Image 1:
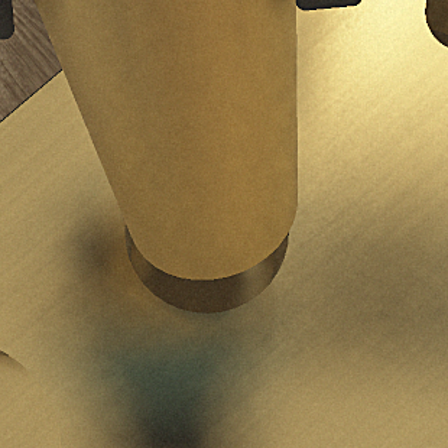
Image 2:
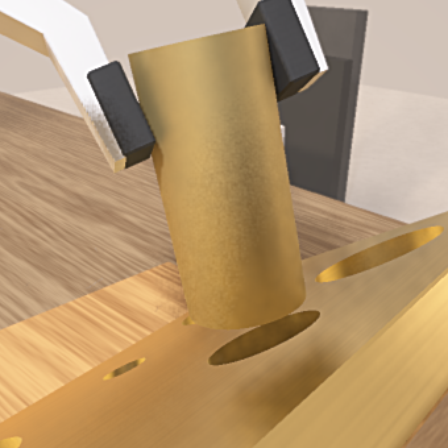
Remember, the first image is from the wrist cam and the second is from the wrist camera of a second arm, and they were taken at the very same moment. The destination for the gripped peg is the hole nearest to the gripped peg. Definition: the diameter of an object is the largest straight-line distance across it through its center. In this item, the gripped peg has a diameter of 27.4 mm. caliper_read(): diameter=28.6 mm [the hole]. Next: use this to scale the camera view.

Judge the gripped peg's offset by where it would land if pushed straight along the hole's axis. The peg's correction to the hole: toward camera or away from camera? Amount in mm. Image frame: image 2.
Away from camera, 1.2 mm.

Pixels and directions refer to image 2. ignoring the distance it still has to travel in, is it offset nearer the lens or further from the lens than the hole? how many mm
nearer the lens, 1.2 mm

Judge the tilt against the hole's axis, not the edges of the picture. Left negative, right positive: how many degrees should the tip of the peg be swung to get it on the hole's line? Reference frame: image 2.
12.2°

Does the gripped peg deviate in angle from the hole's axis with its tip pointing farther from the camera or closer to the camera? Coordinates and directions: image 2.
farther

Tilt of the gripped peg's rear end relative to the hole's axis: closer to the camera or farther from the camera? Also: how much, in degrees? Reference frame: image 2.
closer, 16.0 deg
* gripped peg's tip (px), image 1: (210, 204)
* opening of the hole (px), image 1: (206, 231)
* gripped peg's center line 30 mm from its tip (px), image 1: (177, 43)
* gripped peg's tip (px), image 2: (247, 301)
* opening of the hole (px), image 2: (263, 336)
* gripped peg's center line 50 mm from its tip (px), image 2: (202, 76)
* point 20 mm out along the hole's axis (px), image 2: (227, 259)
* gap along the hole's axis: 9.3 mm
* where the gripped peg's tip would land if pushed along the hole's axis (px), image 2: (263, 337)
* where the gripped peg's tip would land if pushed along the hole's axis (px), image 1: (207, 224)
